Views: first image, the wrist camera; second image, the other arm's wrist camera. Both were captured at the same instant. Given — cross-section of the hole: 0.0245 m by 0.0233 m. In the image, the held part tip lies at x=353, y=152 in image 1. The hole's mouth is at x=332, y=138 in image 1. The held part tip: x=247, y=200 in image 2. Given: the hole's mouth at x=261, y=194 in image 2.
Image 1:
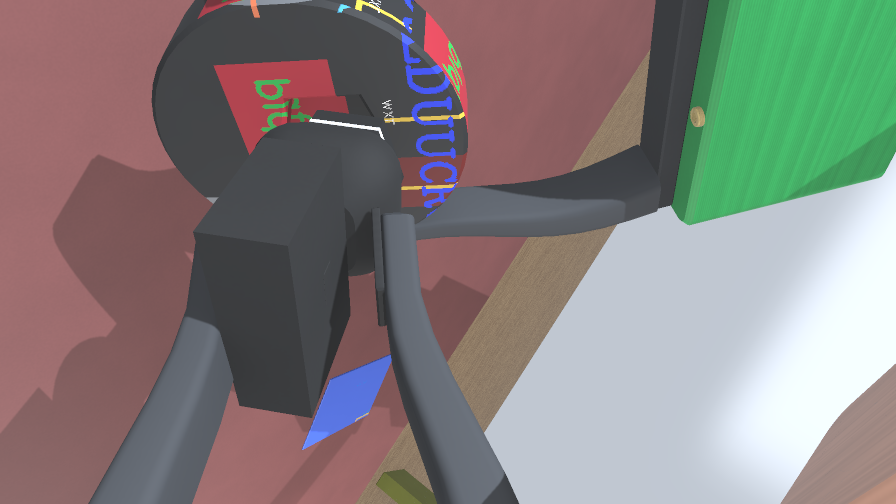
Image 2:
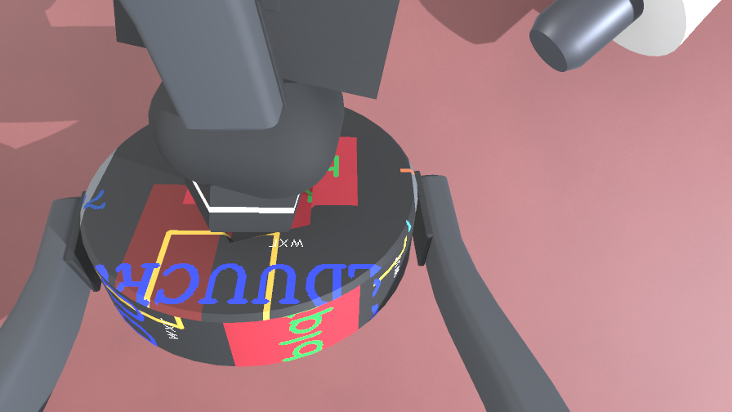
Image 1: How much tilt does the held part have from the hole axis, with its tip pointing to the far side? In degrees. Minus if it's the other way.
7
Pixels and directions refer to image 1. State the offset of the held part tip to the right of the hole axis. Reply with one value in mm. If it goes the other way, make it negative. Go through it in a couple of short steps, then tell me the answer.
Tip at x=353, y=152, hole at x=332, y=138
Gap along the axis ≈ 2.7 mm
Pushed straight in, it lands at x=354, y=144
Its miss has a component of 22.6 px right
Scale that way ≈ 4.5 px/mm
Offset = 22.6 / 4.5 = 5.0 mm
Final answer: 5.0
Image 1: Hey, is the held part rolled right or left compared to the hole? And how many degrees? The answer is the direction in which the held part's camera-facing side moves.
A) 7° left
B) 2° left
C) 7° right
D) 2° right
C
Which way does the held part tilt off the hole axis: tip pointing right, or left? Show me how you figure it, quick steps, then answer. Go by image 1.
Tip at x=353, y=152
50 mm back along its center line: x=273, y=311
If it were straight, that would be at x=323, y=343
The difference has a component of 54.9 px left
At about 6.06 px/mm, that's 54.9 / 6.06 = 9.1 mm
Its rear end leans asin(9.1 / 50) = 10° that way, so its tip points right
Final answer: Right
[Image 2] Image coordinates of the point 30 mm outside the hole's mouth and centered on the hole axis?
x=242, y=64
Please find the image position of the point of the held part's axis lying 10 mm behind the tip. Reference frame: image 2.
x=250, y=158
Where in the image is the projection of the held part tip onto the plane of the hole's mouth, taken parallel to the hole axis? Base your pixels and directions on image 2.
x=248, y=210
